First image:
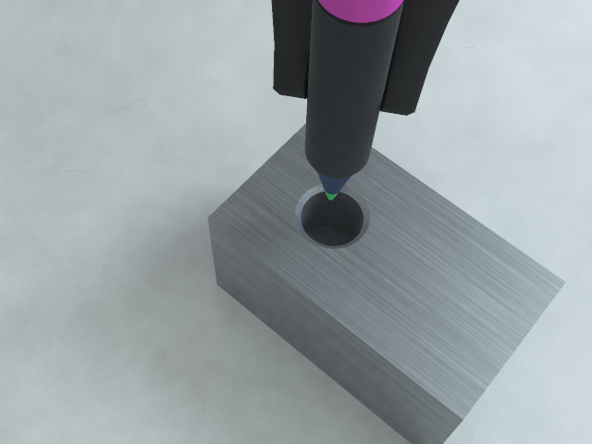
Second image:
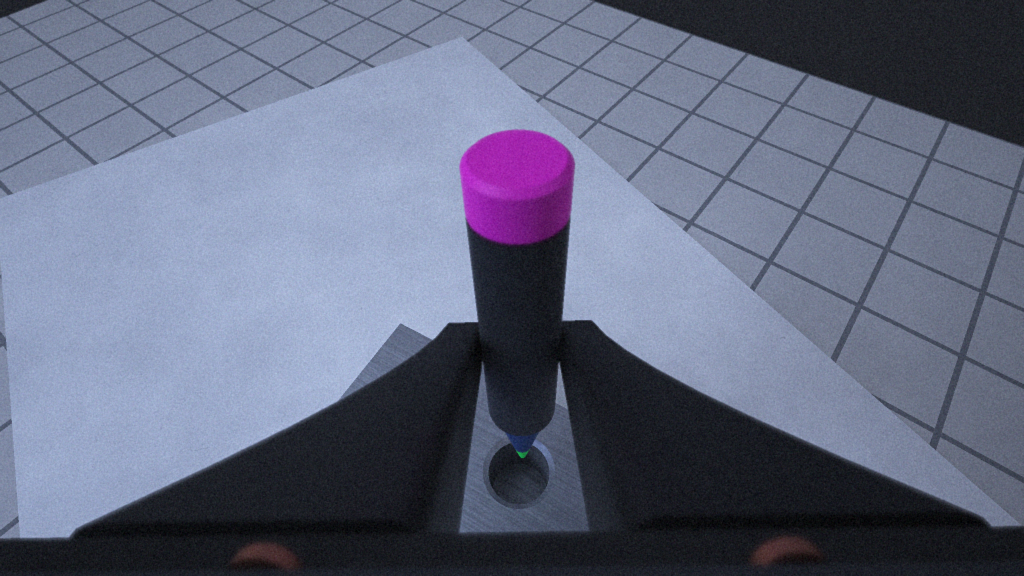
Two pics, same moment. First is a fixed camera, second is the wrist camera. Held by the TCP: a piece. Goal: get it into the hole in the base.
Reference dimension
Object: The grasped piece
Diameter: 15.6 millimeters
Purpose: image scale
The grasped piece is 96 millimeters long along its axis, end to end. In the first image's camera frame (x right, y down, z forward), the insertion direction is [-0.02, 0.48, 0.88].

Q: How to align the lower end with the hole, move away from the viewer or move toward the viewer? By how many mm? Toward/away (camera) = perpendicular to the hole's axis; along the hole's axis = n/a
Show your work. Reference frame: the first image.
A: The first image: lower end at (330, 197), hole at (332, 215)
The second image: lower end at (522, 455), hole at (518, 470)
Let g be the gap along the axis, d the offset away from the first image's camera, and s the offset to the right in the first image
s ≈ -1.2 mm
In the first image it looks 4.6 mm out along the axis: 0.49 g + 0.87 d = 4.6
In the second image it looks 3.9 mm out along the axis: 0.27 g - 0.96 d - 0.01 s = 3.9
Solving: g = 11.1 mm, d = -0.9 mm
So: 0.9 mm away
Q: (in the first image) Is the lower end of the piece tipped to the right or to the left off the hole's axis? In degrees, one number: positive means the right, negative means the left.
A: 0
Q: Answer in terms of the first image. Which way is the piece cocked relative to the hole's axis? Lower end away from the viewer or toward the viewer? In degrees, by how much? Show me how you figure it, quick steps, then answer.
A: Lower end at (330, 197)
50 mm back along its center line: (344, 101)
If it were straight, that would be at (347, 80)
The difference has a component of 19.6 px toward the viewer
At about 3.75 px/mm, that's 19.6 / 3.75 = 5.2 mm
Its top leans asin(5.2 / 50) = 6° that way, so its lower end points away from the viewer
So: 6° away
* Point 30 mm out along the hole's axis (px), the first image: (341, 157)
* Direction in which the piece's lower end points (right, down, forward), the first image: [-0.01, 0.39, 0.92]
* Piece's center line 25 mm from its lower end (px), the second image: (521, 411)
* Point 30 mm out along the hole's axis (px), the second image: (517, 435)
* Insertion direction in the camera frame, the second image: [0.02, 0.58, 0.81]
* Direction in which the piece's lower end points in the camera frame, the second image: [0.02, 0.66, 0.75]
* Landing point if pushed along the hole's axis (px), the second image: (522, 467)
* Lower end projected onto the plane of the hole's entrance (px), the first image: (328, 217)
